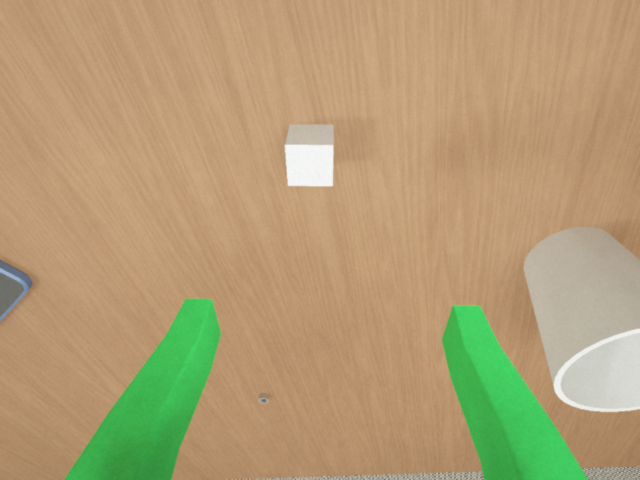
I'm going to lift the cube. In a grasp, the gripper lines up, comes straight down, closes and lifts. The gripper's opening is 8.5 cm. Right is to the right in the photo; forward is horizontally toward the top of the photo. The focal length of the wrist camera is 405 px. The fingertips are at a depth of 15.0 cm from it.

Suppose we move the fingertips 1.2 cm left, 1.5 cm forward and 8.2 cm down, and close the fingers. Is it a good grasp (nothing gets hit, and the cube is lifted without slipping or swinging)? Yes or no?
Yes

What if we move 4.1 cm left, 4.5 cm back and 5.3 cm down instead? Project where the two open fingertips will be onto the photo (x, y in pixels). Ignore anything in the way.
(179, 291) and (334, 294)

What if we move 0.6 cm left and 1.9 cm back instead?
(209, 346) and (421, 352)

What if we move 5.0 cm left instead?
(84, 313) and (309, 319)
